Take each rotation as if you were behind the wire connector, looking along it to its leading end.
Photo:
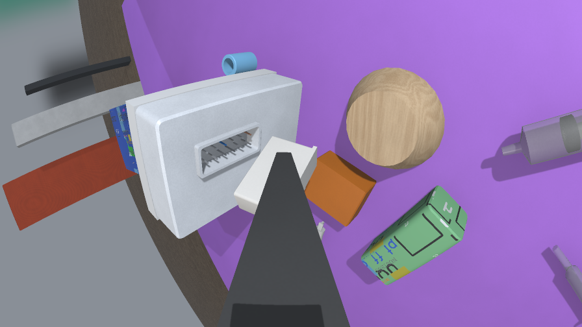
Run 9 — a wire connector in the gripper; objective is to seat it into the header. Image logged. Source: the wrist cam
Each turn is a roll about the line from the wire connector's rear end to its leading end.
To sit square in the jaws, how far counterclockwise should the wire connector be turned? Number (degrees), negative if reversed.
-16
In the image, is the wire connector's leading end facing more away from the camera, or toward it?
away
